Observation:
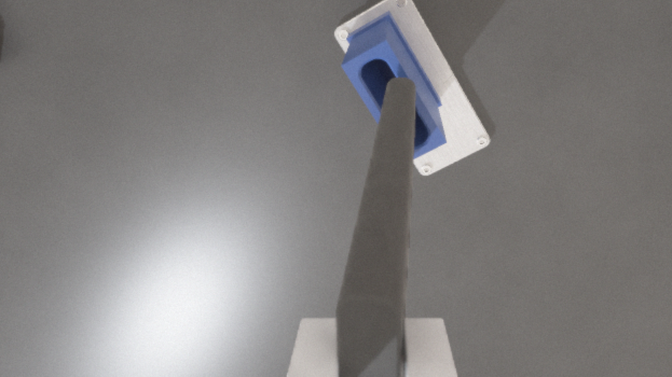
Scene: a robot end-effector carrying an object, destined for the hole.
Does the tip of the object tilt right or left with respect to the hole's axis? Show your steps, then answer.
Tip at (400, 124)
50 mm back along its center line: (393, 180)
If it were straight, that would be at (402, 176)
The difference has a component of 8.7 px left
At about 2.68 px/mm, that's 8.7 / 2.68 = 3.2 mm
Its back end leans asin(3.2 / 50) = 4° that way, so its tip points right
Answer: Right

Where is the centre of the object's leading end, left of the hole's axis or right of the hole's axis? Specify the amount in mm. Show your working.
Tip at (400, 124), hole at (395, 105)
Gap along the axis ≈ 5.3 mm
Pushed straight in, it lands at (400, 120)
Its miss has a component of 4.9 px right
Scale that way ≈ 2.09 px/mm
Offset = 4.9 / 2.09 = 2.3 mm
Answer: Right, 2.3 mm

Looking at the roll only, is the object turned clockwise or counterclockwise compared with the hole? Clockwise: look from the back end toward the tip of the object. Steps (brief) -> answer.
Across its tip, its midline runs from (387, 124) to (413, 125)
Matched to the hole, that would run from (389, 130) to (411, 119)
So it's rolled about 31° clockwise
Answer: Clockwise

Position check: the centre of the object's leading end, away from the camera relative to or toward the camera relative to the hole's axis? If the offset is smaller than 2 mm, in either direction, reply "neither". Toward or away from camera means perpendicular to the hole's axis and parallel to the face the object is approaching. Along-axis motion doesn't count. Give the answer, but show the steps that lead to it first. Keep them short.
Tip at (400, 124), hole at (395, 105)
Gap along the axis ≈ 5.3 mm
Pushed straight in, it lands at (400, 120)
Its miss has a component of 15.7 px away from the camera
Scale that way ≈ 1.95 px/mm
Offset = 15.7 / 1.95 = 8.1 mm
Answer: Away

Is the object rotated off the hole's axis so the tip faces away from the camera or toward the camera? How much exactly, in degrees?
Toward, 2°

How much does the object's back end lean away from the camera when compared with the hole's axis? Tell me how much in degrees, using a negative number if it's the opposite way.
+2

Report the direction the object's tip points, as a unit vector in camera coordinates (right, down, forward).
[0.11, -0.34, 0.93]

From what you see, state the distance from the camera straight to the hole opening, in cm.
23.3 cm

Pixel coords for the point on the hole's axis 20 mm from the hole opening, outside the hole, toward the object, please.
(395, 120)

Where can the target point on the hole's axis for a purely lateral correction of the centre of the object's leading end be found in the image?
(395, 109)
